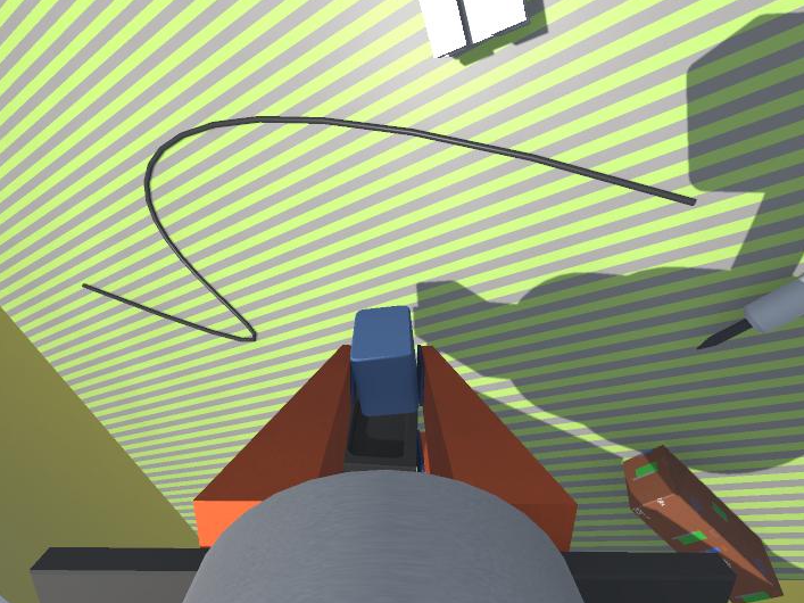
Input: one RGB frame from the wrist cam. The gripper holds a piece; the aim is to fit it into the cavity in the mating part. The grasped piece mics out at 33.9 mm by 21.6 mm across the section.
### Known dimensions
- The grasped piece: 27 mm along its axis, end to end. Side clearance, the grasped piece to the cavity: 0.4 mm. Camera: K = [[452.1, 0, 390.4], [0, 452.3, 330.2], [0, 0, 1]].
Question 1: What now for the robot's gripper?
Swing the piece's back end 8° to the right, pivoting on its leading end. Twist it 3° clockwise, as seen from its back end. Move the piece 4.5 mm to the left and 4.9 mm further from the camera. Then slide it straight in.

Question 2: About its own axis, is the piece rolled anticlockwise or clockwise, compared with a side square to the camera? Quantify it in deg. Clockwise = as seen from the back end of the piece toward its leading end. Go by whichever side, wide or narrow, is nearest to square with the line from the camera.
6° clockwise

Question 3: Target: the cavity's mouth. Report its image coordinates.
(379, 423)

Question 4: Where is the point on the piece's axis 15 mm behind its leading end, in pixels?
(385, 355)

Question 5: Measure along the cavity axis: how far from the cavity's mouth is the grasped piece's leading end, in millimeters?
26.6 mm

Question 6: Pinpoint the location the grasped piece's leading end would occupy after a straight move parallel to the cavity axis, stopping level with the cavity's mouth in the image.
(389, 431)

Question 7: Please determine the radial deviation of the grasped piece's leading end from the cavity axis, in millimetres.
6.7
